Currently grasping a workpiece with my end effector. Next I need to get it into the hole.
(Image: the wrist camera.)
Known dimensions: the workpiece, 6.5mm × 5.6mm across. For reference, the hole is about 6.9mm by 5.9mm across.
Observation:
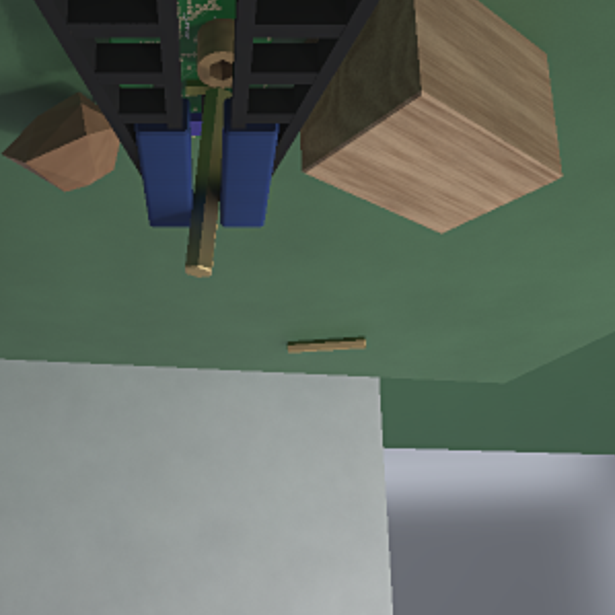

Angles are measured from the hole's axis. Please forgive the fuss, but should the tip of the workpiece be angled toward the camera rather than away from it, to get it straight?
No
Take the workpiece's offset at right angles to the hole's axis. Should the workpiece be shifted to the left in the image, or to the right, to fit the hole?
It should be shifted to the right.
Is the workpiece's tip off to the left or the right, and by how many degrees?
The right, 6°
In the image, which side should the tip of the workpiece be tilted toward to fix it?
Left
